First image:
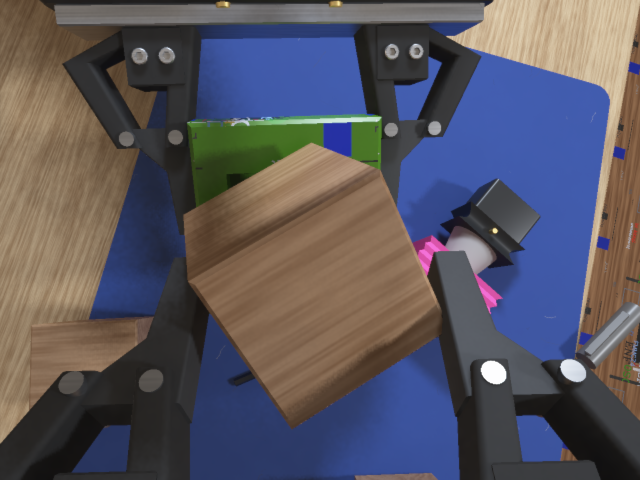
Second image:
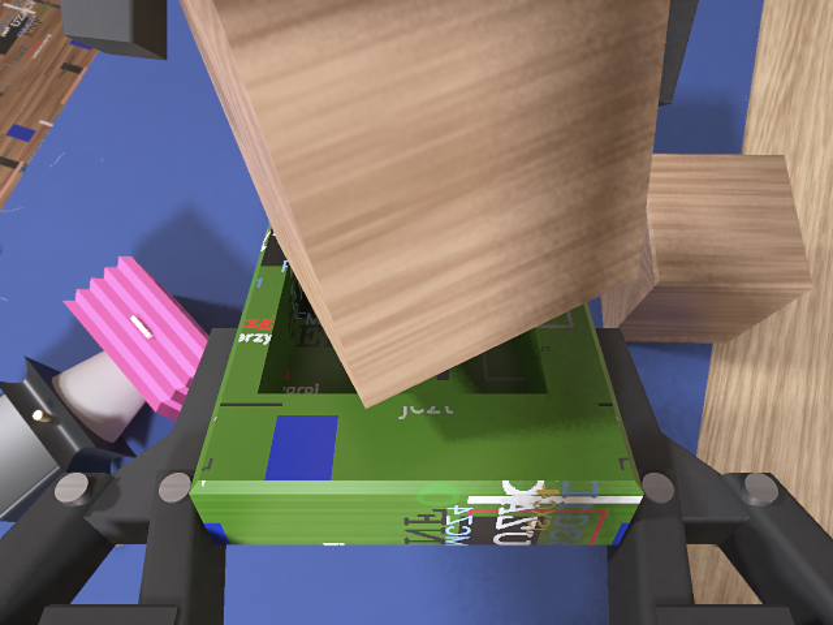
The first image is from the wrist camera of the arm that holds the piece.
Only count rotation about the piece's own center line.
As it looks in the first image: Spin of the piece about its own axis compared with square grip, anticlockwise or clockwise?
Anticlockwise

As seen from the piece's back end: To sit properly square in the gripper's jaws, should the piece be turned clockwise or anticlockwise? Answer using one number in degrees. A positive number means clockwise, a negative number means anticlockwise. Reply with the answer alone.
25.5

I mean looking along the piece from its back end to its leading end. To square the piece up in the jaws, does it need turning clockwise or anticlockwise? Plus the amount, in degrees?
Clockwise, 25.5 degrees
